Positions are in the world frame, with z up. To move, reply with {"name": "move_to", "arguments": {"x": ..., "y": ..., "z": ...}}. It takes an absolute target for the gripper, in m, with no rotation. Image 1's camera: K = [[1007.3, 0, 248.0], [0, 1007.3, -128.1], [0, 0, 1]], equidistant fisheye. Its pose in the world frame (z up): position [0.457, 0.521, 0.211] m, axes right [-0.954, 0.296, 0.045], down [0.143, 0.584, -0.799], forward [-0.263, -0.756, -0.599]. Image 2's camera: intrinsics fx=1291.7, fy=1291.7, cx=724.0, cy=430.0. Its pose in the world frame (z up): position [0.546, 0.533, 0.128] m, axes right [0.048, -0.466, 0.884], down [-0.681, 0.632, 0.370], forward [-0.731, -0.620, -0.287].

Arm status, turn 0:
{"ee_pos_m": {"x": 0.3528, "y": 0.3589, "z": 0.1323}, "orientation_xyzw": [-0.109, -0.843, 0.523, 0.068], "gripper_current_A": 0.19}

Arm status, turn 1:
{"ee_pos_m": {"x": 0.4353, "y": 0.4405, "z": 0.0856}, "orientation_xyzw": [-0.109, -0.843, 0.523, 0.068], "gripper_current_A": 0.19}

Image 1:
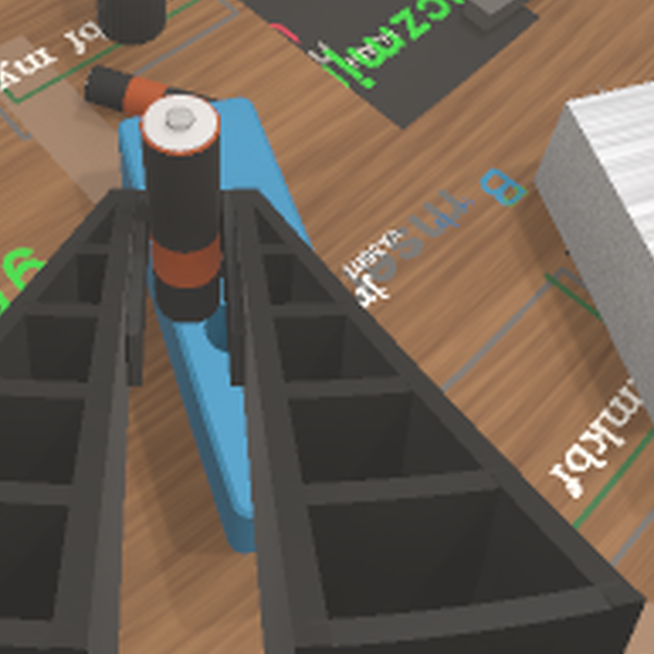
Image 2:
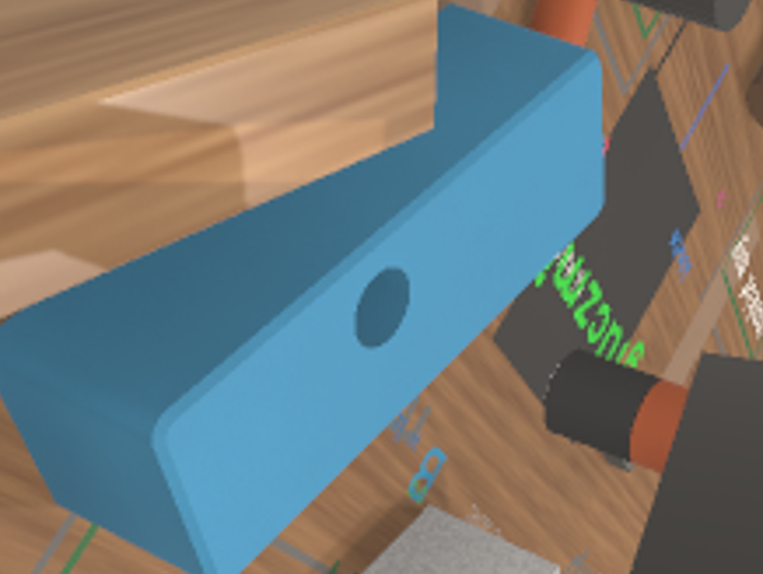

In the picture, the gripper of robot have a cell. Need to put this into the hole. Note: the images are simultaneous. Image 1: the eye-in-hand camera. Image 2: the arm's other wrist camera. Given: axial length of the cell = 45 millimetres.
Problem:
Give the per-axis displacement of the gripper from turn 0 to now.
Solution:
{"x": 0.0825, "y": 0.0816, "z": -0.0467}
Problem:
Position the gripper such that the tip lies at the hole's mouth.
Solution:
{"name": "move_to", "arguments": {"x": 0.4230, "y": 0.4297, "z": 0.0483}}
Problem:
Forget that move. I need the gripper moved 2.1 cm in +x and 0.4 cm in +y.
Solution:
{"name": "move_to", "arguments": {"x": 0.4563, "y": 0.4445, "z": 0.0856}}
